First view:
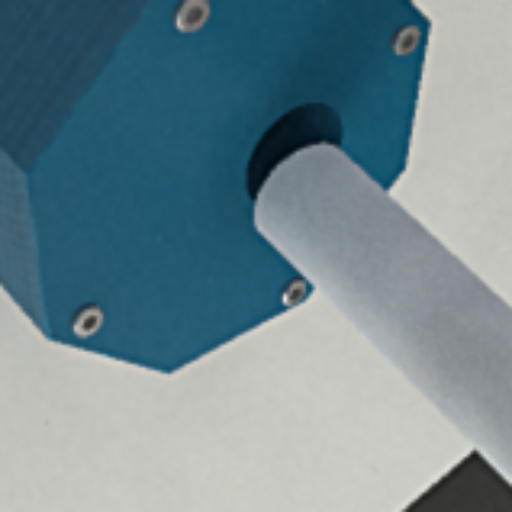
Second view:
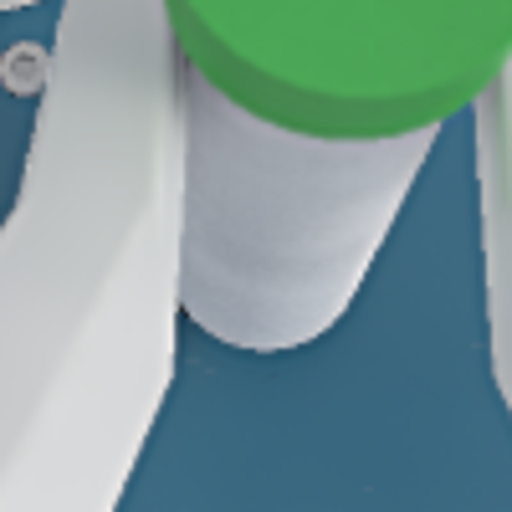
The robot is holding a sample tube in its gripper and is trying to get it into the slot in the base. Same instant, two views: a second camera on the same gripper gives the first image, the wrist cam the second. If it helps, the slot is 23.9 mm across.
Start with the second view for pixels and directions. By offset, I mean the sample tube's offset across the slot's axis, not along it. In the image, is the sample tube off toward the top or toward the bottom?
Bottom

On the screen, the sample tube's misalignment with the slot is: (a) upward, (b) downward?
(b) downward

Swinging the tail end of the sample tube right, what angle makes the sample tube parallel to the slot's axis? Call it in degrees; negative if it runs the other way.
-4

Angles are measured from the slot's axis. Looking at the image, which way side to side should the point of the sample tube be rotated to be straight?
Right
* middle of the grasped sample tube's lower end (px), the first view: [297, 188]
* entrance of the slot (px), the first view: [295, 156]
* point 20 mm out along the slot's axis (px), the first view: [359, 208]
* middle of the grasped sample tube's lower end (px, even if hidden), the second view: [264, 253]
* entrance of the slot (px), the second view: [244, 227]
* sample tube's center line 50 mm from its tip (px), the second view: [291, 156]
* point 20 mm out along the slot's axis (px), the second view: [237, 191]
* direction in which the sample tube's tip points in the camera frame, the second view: [-0.07, 0.27, 0.96]
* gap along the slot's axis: 7 mm
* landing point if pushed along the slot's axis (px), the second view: [265, 265]
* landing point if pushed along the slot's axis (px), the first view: [275, 169]

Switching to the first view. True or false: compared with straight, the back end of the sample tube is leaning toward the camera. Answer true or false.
false

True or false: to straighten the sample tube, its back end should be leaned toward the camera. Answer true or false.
true
